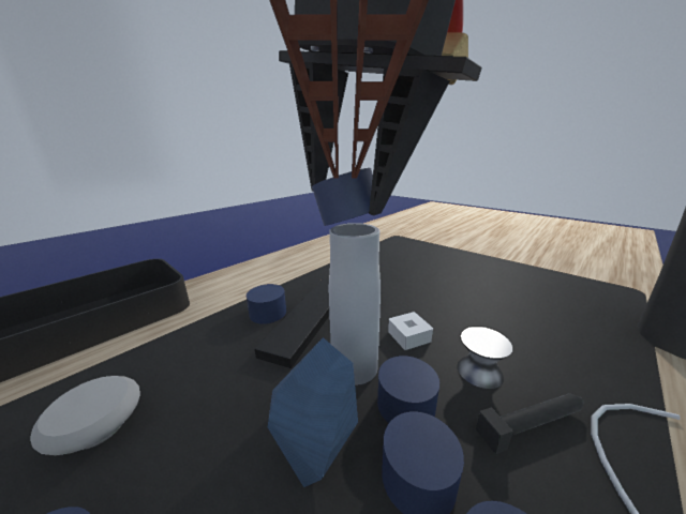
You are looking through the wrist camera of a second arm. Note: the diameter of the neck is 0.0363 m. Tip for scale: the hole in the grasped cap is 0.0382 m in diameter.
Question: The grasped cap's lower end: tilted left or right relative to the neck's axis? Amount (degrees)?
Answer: Right, 16°
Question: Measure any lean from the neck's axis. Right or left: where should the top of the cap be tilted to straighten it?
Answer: right
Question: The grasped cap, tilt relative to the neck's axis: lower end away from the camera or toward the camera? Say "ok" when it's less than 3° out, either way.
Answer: Toward
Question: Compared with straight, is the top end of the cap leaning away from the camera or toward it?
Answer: Away
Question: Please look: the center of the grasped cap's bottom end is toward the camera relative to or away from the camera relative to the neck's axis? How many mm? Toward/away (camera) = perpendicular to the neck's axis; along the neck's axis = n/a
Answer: Unclear from this view: somewhere between 8.0 mm toward and 4.0 mm away. A closer look or another angle would help.
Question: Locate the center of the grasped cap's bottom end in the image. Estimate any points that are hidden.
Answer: (352, 217)
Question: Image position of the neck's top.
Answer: (354, 229)
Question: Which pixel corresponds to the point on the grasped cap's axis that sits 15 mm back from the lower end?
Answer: (346, 196)
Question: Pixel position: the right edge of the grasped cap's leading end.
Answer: (382, 208)
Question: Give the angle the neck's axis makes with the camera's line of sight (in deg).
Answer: 73°
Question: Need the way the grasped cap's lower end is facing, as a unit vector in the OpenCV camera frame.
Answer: [0.29, 0.94, 0.15]
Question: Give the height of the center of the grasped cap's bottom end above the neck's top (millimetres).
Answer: 9.6 mm
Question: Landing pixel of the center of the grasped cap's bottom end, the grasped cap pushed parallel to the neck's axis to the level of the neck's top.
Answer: (352, 230)
